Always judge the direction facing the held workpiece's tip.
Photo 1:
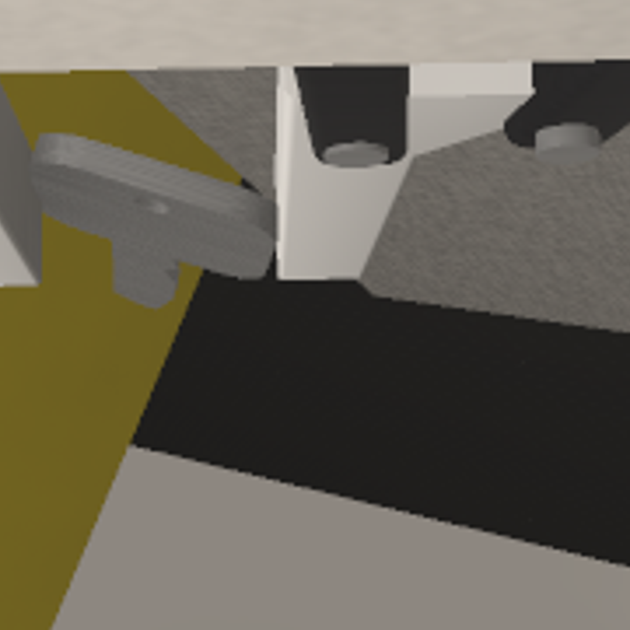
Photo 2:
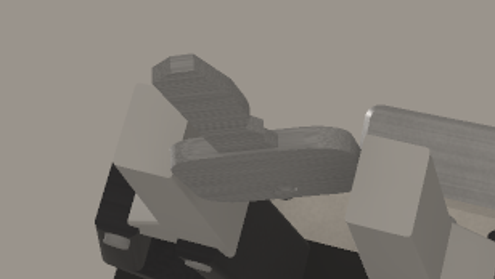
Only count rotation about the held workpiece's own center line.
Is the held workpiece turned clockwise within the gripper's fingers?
no
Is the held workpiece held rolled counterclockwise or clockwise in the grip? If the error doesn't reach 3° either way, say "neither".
counterclockwise
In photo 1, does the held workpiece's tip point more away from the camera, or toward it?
away
